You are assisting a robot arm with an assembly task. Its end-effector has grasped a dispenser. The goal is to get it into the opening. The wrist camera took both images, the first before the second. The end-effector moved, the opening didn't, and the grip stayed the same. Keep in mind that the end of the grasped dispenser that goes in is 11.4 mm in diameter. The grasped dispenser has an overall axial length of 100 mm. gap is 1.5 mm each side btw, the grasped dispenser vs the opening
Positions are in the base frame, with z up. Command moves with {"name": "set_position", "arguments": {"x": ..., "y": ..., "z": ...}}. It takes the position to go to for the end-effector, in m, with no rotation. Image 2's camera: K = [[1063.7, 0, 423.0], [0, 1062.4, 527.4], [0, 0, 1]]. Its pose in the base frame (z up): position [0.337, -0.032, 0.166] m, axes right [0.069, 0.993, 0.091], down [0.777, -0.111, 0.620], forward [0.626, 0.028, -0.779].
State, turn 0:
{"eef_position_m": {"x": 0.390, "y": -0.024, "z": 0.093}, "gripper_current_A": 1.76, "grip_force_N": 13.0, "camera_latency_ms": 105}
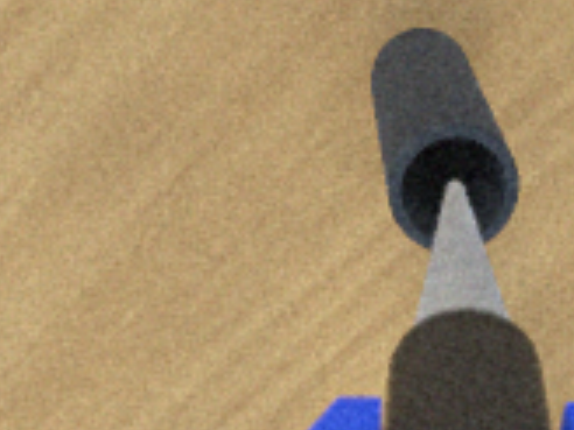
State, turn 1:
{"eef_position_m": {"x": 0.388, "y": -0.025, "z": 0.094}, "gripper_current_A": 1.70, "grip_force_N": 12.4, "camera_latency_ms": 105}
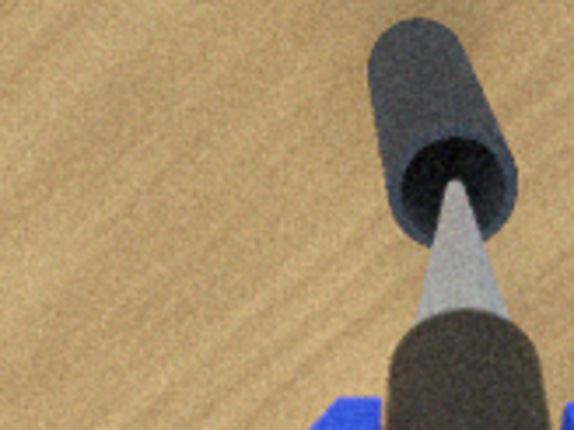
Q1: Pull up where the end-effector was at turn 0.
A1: {"x": 0.390, "y": -0.024, "z": 0.093}
